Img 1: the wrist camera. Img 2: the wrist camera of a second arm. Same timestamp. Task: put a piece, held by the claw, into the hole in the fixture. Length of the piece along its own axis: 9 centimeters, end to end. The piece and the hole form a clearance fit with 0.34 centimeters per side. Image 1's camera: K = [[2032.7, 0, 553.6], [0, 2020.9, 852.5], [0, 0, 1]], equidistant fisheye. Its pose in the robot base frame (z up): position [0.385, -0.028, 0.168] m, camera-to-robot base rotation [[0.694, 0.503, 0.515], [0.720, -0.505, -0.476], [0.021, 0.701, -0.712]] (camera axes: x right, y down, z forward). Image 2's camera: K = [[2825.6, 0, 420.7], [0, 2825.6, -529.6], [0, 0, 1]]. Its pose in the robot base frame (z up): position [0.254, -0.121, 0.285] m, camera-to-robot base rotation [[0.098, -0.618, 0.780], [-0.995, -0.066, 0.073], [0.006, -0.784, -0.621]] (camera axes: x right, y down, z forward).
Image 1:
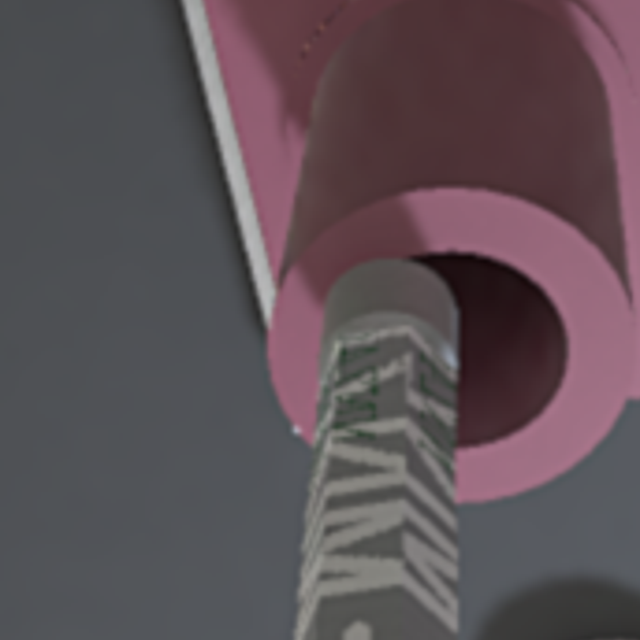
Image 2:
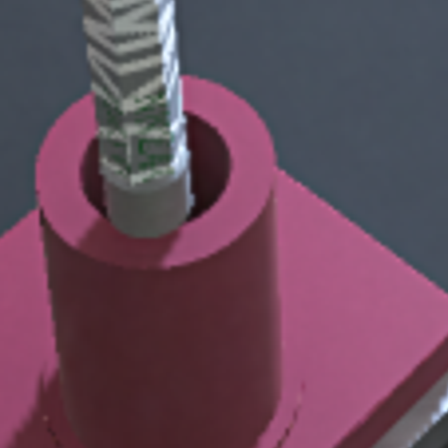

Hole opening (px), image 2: (155, 167)
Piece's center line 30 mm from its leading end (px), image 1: (377, 585)
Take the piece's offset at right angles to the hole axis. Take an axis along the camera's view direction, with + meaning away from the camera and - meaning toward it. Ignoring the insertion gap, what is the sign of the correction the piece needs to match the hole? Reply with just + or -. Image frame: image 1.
+
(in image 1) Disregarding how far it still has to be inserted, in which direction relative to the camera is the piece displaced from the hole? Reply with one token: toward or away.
toward
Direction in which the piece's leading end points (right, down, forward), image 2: [0.01, 0.79, 0.61]
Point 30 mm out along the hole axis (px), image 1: (441, 635)
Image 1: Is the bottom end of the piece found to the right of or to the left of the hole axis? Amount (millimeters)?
Left, 4.2 mm
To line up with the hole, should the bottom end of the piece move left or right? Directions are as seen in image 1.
Right
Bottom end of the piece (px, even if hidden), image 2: (149, 209)
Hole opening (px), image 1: (452, 352)
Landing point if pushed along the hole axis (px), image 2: (149, 211)
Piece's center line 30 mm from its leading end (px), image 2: (127, 4)
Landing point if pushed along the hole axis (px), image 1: (389, 307)
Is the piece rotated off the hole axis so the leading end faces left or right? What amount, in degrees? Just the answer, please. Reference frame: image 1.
Left, 1.3°
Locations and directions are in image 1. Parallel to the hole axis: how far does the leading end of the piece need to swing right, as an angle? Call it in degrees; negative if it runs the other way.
1.3
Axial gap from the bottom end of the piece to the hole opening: 0.2 mm
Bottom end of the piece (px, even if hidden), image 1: (389, 308)
